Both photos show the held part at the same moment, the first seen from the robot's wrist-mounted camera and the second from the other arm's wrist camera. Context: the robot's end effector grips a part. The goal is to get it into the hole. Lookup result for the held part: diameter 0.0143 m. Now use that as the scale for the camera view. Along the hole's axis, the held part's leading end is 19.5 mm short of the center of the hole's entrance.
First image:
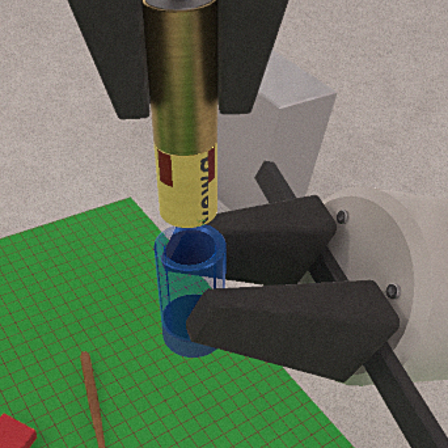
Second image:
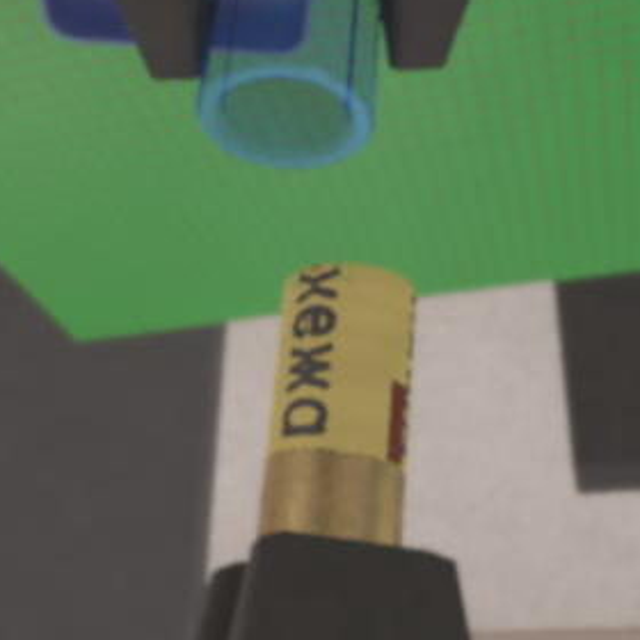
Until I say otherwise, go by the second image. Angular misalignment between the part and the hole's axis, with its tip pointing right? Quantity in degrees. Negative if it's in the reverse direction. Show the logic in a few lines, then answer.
Tip at [350, 290]
20 mm back along its center line: [335, 468]
If it were straight, that would be at [338, 469]
The difference has a component of 3.6 px left
At about 9.87 px/mm, that's 3.6 / 9.87 = 0.4 mm
Its back end leans asin(0.4 / 20) = 1° that way, so its tip points right
So: +1

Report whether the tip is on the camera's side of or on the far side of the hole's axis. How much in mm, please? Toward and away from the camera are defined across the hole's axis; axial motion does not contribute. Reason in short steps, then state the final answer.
The second image: tip at [350, 290], hole at [284, 122]
The first image: tip at [188, 210], hole at [189, 244]
Let g be the gap along the axis, d the offset away from the second image's camera, and s the offset to the right in the second image
s ≈ 8.9 mm
In the second image it looks 17.1 mm out along the axis: 0.83 g + 0.56 d - 0.03 s = 17.1
In the first image it looks 0.0 mm across the axis (right is positive): -0.97 d + 0.23 s = 0.0
Solving: g = 19.5 mm, d = 2.1 mm
So: far side, 2.1 mm

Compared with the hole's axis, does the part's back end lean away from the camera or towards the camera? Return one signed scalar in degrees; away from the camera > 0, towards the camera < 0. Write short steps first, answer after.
If it were straight, the part would be seen about 65° from end-on
It's seen about 65° from end-on
Its back end leans 65 - 65 = 0°
So: 0
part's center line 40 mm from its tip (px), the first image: [181, 49]
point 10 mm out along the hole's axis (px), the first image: [188, 217]
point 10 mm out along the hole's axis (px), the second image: [276, 198]
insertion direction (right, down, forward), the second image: [0.09, -0.93, 0.37]
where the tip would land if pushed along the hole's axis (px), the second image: [360, 138]
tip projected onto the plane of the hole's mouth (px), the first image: [190, 267]
